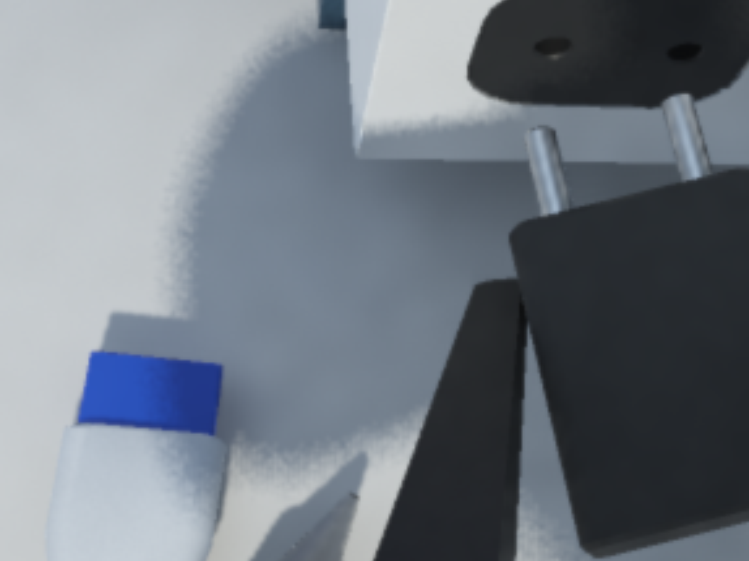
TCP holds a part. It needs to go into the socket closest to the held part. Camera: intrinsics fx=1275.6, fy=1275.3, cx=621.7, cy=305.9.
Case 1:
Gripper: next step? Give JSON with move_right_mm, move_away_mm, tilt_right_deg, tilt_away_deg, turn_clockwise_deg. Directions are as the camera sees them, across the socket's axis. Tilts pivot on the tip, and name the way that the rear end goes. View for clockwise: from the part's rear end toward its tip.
{"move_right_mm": 2.8, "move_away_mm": 1.2, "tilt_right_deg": -7, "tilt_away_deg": -4, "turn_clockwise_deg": 20}
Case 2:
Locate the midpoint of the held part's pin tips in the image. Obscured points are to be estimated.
(607,115)
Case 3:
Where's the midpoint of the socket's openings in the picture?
(619,51)
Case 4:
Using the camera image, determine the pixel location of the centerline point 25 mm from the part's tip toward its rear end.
(652,288)
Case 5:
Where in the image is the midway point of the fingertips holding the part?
(657,280)
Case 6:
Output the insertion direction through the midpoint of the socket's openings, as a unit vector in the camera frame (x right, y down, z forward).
[-0.12, -0.94, 0.31]
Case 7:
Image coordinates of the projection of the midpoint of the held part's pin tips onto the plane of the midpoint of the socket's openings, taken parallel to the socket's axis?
(598,49)
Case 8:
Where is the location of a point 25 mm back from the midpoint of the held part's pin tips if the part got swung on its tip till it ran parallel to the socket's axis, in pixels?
(630,289)
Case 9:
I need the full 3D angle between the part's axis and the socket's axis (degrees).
7.6°
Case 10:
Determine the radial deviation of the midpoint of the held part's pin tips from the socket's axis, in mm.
3.1 mm
